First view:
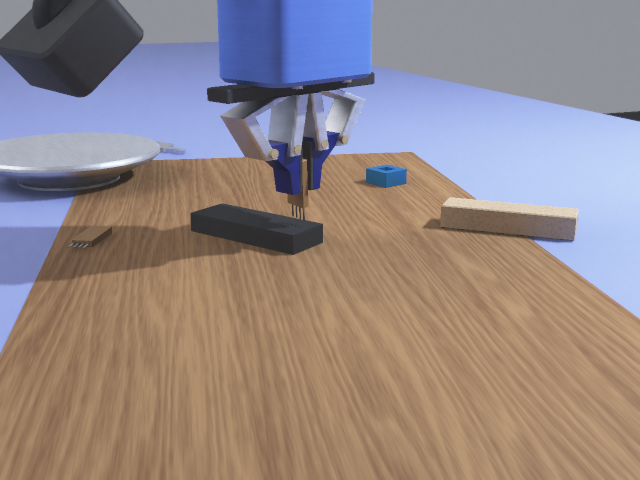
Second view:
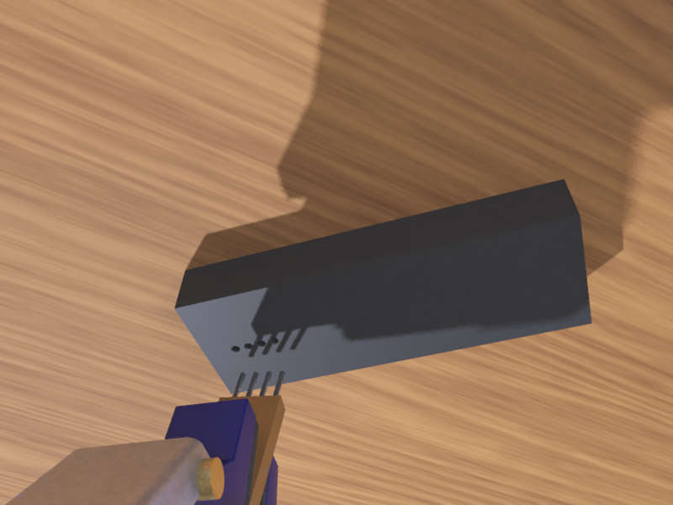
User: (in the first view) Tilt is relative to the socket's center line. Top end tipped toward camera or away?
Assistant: toward
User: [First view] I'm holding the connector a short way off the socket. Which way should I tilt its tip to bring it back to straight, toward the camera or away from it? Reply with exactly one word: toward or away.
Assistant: toward
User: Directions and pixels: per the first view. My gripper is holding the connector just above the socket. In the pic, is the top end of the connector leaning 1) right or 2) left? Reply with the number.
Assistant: 2
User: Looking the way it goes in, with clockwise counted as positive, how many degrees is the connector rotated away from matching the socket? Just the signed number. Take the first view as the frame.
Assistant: +7
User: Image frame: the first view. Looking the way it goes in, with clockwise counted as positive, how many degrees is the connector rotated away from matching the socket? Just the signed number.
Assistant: +7
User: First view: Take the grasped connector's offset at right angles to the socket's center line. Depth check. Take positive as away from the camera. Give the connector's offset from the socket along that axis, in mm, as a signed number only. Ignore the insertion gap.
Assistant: +3.7
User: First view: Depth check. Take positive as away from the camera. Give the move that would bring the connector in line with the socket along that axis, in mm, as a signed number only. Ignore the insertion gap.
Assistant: -3.7
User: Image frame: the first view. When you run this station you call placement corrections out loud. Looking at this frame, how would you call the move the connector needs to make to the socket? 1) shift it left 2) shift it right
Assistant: 1
